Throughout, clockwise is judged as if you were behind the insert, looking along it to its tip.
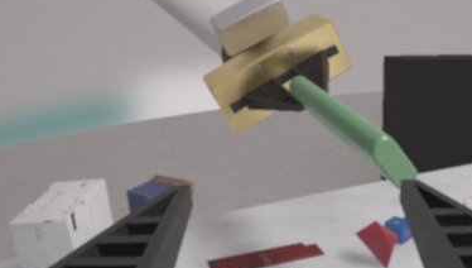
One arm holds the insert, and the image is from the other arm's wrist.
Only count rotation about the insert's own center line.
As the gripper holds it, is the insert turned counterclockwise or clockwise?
clockwise
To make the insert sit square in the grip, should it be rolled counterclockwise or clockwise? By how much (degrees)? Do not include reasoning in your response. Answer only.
counterclockwise, 13 degrees
